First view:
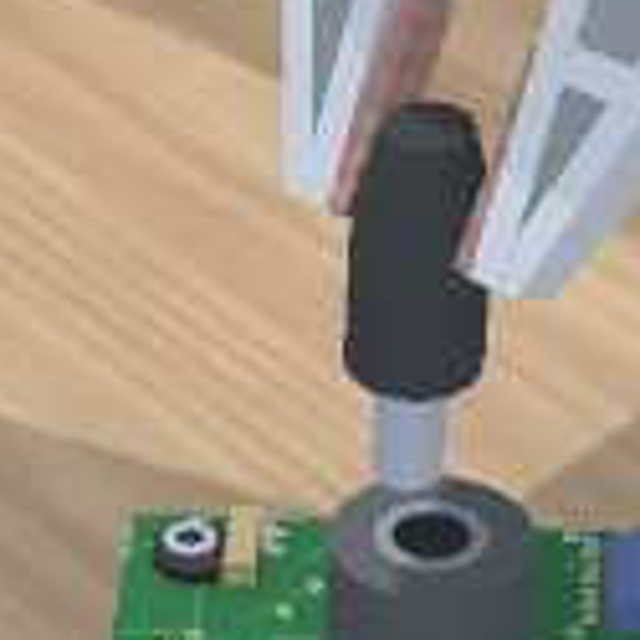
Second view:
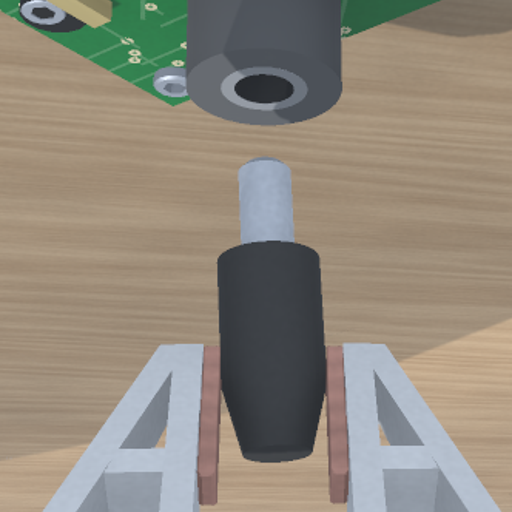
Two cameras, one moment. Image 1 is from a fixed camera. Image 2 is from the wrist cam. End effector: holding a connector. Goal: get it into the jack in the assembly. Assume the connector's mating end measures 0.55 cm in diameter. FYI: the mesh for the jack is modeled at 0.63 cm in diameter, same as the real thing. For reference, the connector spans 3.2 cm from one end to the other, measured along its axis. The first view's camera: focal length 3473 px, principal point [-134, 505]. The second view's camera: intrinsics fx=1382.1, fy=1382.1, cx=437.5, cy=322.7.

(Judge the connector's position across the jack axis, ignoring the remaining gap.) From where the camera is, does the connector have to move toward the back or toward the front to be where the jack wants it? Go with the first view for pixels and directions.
back
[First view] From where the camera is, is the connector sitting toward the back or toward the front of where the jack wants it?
front
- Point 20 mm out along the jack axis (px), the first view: [436, 322]
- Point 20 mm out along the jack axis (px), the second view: [263, 264]
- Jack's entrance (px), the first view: [431, 535]
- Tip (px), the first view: [406, 476]
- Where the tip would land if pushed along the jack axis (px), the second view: [264, 103]
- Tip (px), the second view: [264, 164]
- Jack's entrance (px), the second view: [264, 88]
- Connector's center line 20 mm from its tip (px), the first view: [420, 260]
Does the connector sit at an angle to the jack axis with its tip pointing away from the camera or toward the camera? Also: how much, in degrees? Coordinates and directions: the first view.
1.6 deg away
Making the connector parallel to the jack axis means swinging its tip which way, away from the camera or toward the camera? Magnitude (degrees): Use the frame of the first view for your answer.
1.6 deg toward
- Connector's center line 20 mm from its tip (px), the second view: [272, 343]
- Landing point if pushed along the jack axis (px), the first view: [404, 553]
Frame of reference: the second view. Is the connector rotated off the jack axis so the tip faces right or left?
Left
